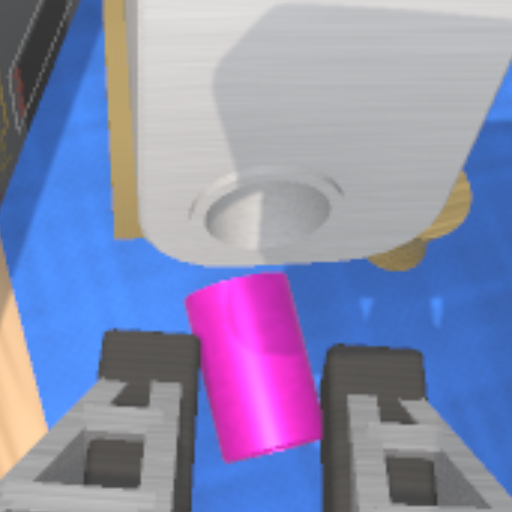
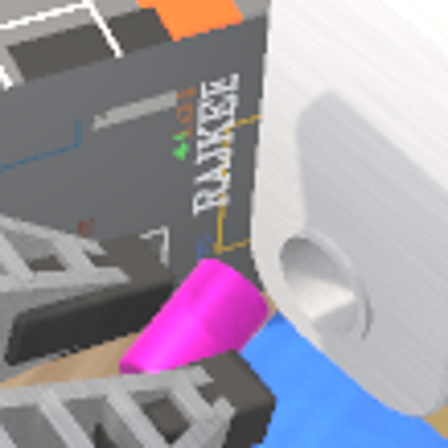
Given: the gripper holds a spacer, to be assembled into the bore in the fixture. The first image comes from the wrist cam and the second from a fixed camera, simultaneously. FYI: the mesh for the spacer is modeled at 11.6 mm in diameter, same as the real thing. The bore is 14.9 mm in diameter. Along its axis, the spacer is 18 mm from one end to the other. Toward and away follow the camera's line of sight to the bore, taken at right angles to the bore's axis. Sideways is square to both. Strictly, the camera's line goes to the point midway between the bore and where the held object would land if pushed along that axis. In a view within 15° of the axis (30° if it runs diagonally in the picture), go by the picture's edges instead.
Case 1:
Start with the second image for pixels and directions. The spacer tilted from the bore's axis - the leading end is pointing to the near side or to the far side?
near side
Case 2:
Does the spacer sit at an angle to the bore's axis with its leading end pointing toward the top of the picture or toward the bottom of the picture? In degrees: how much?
up, 16°
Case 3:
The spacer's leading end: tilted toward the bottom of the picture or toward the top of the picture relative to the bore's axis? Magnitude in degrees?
up, 16°
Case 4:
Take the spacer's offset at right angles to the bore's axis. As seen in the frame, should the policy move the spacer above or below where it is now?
Below
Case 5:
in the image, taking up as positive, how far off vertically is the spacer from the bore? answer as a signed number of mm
+5.9 mm
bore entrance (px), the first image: (267, 216)
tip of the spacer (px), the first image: (235, 288)
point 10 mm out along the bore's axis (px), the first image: (278, 292)
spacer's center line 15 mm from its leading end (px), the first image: (269, 422)
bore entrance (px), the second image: (318, 285)
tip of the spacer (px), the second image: (235, 288)
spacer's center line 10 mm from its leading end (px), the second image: (189, 344)
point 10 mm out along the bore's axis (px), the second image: (264, 323)
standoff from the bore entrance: 10.8 mm
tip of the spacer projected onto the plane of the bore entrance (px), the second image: (293, 249)
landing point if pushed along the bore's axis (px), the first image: (225, 205)
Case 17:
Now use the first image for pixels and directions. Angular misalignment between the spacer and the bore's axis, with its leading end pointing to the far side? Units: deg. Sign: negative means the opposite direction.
-17
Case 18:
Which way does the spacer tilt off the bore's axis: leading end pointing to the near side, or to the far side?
near side
